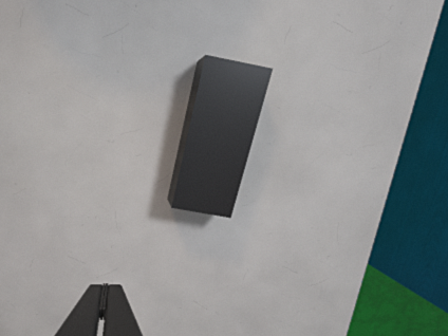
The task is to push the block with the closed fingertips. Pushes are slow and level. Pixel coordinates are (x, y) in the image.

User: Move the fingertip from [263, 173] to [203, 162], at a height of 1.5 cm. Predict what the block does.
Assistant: It slides, and turns clockwise by about 30° (seen from above).
